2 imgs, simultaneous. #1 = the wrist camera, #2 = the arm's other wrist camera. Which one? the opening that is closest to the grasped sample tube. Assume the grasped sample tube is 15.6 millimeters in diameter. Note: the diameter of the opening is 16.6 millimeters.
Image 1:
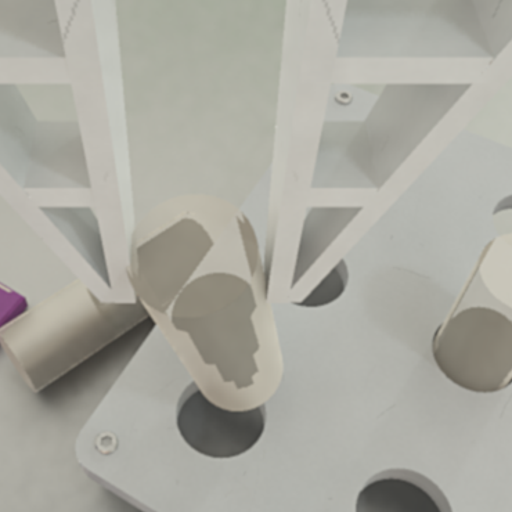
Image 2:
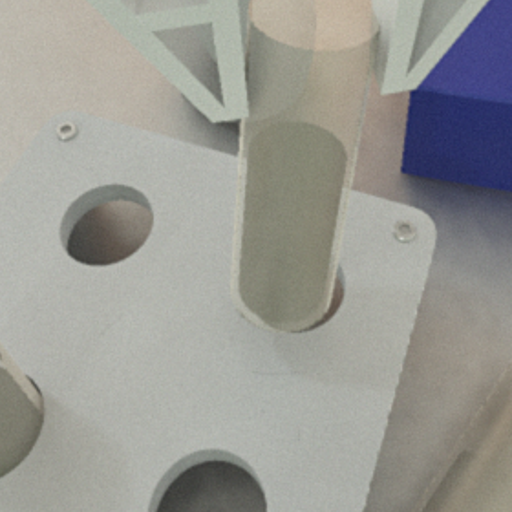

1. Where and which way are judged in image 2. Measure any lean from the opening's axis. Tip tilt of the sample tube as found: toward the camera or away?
As found, the tip is tilted 12° toward the camera.
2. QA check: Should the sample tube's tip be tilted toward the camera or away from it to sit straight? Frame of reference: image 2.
The tip should be tilted 12° away from the camera.
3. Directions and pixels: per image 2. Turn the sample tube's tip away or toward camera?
away
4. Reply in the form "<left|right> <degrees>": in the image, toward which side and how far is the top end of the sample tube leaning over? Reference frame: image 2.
right 8
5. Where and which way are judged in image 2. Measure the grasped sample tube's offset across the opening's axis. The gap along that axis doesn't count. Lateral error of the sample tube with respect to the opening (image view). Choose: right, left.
Left
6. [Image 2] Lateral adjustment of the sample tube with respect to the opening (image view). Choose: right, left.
Right
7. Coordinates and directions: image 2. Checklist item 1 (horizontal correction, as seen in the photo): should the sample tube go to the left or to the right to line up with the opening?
Right
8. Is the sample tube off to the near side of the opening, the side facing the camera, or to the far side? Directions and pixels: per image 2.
near
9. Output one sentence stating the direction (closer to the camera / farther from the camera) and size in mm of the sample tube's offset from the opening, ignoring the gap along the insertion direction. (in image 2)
The sample tube is 5.4 mm closer to the camera.
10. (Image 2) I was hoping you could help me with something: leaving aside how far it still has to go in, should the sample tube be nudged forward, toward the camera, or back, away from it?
back
